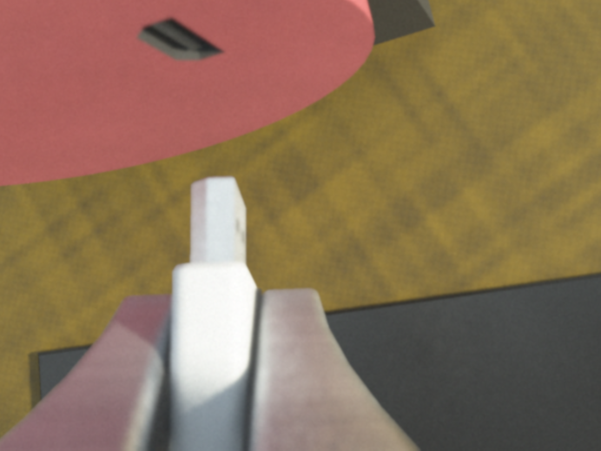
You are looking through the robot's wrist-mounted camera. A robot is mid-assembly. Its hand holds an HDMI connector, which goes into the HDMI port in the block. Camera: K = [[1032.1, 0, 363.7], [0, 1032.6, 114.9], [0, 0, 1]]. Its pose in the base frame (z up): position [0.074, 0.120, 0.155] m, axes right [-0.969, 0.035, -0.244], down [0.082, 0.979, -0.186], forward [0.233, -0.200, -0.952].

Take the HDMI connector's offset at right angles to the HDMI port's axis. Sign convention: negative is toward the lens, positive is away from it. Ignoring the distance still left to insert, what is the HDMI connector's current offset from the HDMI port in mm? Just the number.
1.3

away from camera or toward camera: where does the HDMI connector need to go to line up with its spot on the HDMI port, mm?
toward camera, 1.3 mm

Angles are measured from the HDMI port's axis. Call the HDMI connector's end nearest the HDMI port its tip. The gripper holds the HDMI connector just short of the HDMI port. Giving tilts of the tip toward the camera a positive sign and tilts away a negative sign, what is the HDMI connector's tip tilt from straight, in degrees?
-2°

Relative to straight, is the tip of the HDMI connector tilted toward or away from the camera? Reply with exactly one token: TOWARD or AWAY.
AWAY

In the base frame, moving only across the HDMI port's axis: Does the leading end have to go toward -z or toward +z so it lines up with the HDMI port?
+z

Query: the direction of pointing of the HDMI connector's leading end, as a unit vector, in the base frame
[0.03, -0.99, -0.10]

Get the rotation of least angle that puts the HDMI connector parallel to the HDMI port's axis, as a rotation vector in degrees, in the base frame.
[-5, -1, 10]

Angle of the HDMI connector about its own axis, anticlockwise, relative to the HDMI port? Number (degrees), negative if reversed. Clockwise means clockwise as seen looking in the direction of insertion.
-17

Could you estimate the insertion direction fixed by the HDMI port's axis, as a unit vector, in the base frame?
[0.20, -0.98, 0.00]

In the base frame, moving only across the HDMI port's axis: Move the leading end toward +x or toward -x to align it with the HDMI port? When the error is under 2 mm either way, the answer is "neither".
neither
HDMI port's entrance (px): (178, 42)
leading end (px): (218, 192)
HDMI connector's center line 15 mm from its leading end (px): (218, 335)
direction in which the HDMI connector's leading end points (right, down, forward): [-0.04, -0.95, 0.30]
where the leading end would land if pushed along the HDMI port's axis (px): (188, 45)
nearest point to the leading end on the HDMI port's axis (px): (208, 191)
